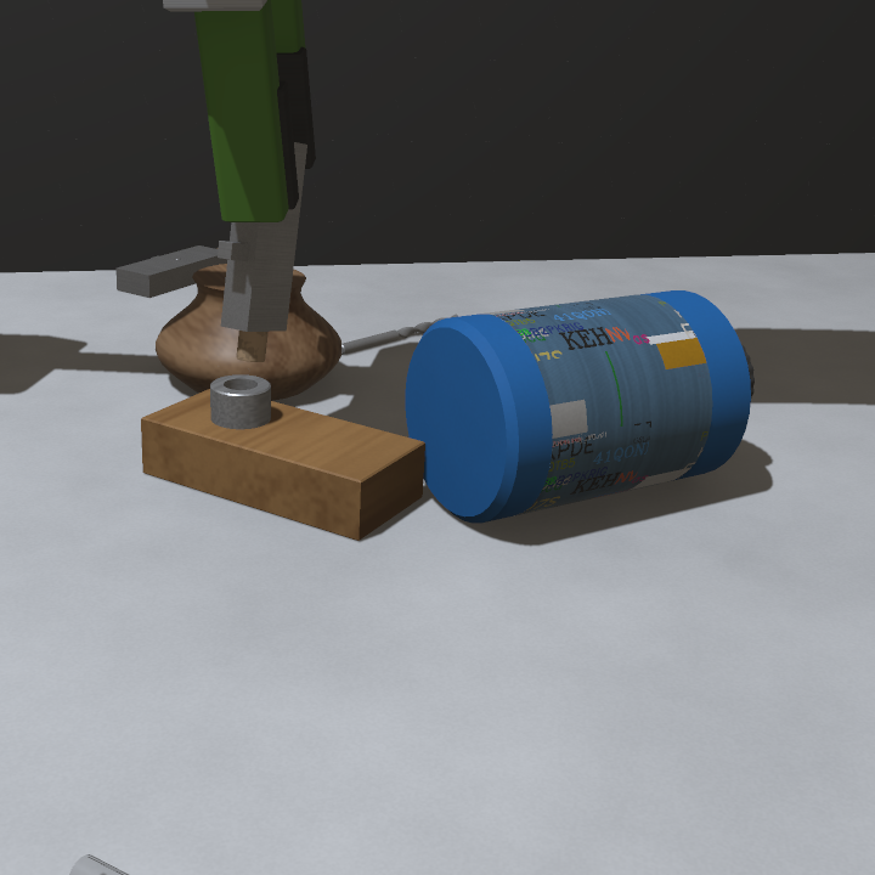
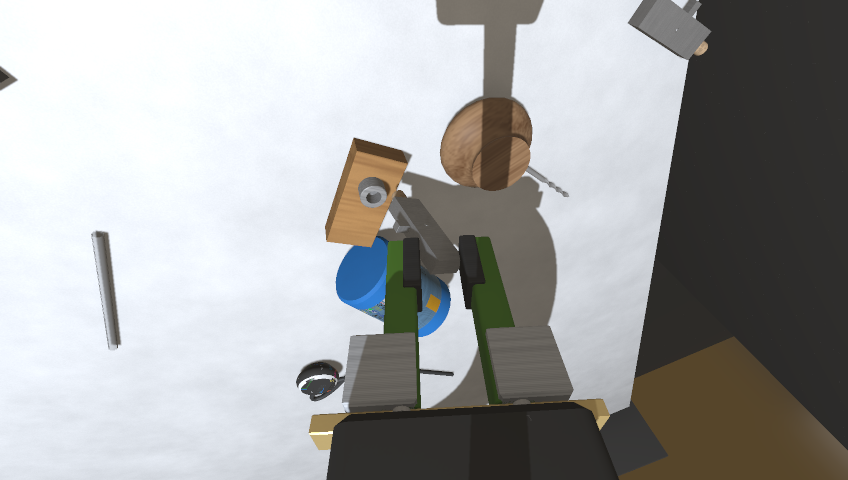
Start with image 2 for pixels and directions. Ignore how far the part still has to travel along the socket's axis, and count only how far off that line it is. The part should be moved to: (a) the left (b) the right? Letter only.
a
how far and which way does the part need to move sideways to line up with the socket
13 mm left
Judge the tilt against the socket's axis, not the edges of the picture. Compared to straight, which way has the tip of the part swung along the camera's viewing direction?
Toward the camera
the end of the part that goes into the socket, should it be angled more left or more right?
right
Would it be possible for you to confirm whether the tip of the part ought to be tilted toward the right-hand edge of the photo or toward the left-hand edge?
It ought to be tilted toward the right-hand edge.
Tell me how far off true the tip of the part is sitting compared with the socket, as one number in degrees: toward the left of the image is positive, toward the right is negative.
12°
